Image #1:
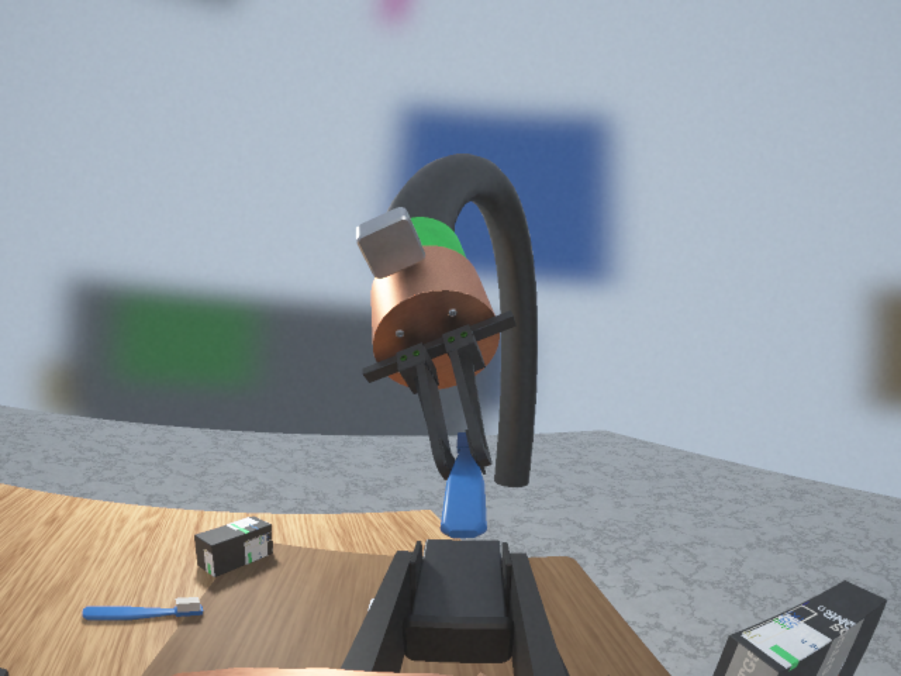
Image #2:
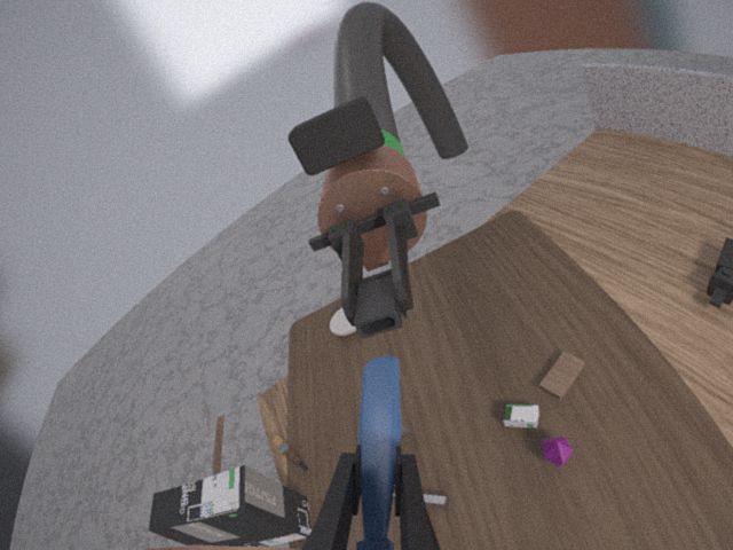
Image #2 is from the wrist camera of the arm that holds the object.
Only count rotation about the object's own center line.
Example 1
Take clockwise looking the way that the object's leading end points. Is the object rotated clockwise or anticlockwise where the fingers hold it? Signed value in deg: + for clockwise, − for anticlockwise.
-20
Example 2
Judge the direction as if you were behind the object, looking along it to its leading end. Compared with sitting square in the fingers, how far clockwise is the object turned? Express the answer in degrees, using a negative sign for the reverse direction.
-20
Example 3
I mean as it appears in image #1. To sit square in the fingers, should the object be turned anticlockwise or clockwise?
Anticlockwise
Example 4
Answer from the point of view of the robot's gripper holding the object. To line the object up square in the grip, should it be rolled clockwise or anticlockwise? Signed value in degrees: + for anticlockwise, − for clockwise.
-20
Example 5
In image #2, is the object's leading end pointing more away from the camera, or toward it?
Away
